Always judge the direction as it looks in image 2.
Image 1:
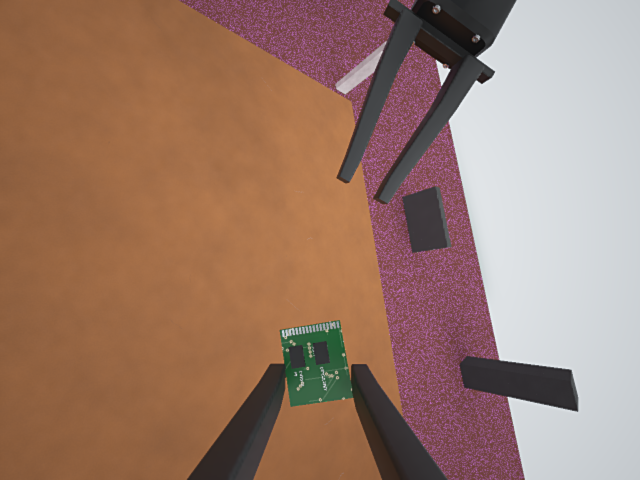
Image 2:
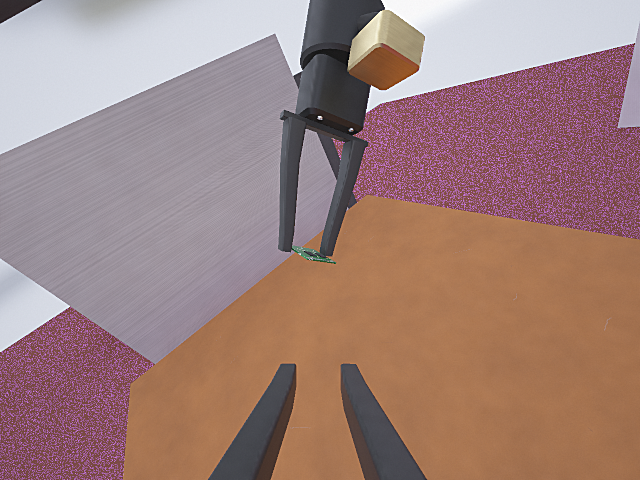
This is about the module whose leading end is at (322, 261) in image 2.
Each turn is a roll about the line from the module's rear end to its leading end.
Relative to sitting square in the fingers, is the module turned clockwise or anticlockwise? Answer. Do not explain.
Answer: Clockwise
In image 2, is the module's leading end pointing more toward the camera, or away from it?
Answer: Toward
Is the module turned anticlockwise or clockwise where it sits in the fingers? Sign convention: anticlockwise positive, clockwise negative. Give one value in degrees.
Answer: -5.4
